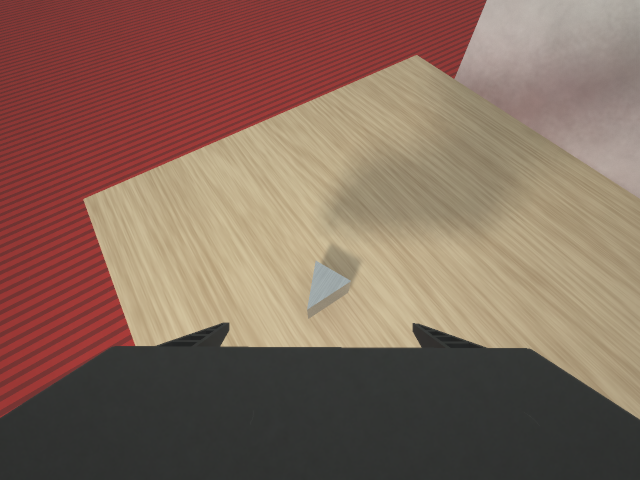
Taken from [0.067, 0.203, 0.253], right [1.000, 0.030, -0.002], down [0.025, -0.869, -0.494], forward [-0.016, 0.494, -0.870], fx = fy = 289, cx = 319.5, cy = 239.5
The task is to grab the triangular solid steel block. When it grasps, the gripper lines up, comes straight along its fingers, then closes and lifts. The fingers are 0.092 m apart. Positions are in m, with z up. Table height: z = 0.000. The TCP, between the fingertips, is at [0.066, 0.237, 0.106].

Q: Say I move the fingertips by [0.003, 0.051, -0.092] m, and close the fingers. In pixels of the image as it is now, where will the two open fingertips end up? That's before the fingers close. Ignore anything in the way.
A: [272, 291] and [378, 292]

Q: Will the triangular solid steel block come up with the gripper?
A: Yes
